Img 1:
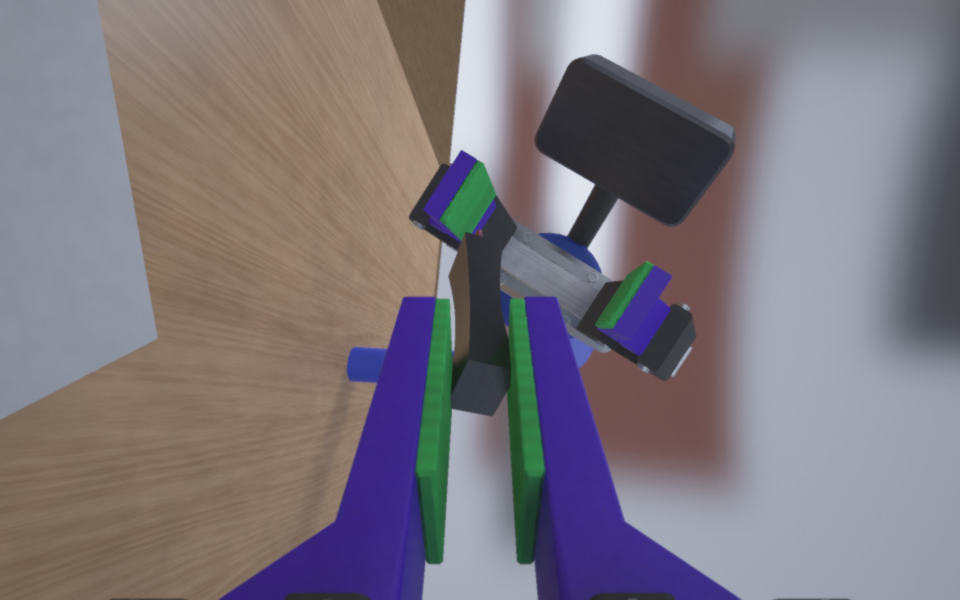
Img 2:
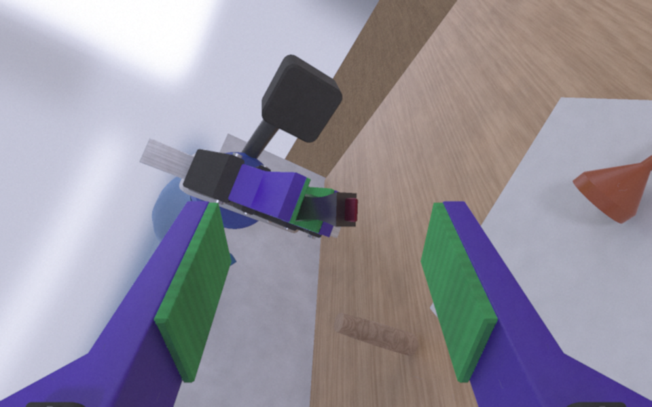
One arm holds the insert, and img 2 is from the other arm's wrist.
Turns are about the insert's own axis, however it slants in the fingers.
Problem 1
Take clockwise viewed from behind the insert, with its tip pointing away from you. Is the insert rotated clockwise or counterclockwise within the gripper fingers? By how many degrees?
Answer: 19 deg clockwise
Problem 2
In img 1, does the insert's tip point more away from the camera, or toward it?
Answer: away
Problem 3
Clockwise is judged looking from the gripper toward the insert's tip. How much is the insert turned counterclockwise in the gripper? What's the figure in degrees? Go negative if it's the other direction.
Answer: -19
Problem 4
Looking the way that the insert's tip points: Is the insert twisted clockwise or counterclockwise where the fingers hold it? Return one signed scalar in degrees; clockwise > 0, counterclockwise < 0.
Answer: 19
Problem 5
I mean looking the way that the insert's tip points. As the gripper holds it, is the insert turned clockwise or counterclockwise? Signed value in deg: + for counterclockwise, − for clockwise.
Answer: -19
